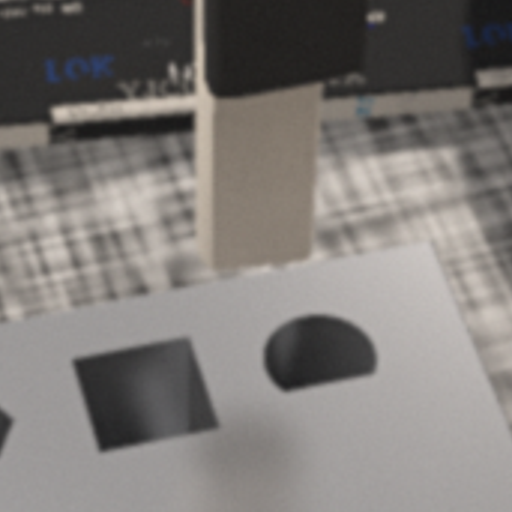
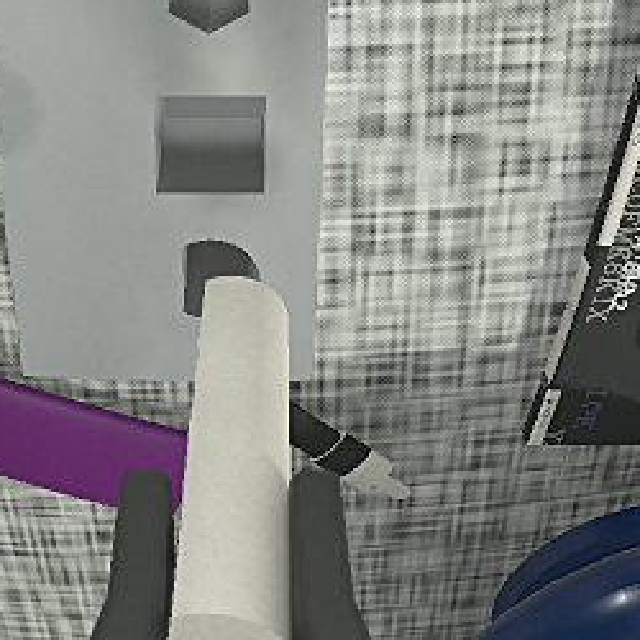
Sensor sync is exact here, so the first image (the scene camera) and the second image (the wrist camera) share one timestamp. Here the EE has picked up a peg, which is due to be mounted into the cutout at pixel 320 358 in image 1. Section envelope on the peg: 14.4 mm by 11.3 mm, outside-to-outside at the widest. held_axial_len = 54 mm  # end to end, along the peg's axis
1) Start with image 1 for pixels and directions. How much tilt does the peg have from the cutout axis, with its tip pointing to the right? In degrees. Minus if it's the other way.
0
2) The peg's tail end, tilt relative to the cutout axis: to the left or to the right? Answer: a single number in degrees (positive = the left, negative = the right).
0
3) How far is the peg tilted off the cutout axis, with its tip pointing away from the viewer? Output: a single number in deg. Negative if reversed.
2
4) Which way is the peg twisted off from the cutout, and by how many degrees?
Clockwise, 6°
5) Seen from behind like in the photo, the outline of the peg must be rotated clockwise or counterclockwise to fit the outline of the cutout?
counterclockwise
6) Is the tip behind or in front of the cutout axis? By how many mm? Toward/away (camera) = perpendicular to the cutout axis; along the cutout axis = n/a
Behind, 0.5 mm
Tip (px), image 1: (254, 240)
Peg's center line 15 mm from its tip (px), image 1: (257, 158)
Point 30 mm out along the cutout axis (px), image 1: (330, 199)
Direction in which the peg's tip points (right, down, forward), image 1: [-0.04, 0.58, 0.82]
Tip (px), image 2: (232, 321)
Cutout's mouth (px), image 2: (211, 280)
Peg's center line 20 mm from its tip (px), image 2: (226, 421)
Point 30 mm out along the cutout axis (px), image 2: (207, 411)
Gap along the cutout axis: 21.5 mm
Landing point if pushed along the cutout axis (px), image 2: (232, 234)
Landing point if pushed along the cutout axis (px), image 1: (251, 351)
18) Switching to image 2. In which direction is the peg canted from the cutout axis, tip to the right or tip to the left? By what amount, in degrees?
Right, 2 degrees
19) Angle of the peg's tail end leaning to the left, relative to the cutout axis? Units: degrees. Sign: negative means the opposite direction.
2
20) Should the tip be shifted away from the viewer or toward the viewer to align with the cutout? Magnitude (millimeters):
Away, 8.4 mm
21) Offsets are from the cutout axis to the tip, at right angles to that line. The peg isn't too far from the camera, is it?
No, it isn't.
